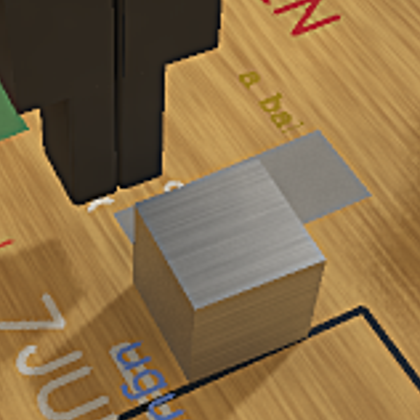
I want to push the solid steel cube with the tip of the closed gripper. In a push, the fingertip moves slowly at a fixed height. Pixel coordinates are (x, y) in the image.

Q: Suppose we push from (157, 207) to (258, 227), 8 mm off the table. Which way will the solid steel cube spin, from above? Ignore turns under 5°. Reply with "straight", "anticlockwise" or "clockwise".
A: clockwise
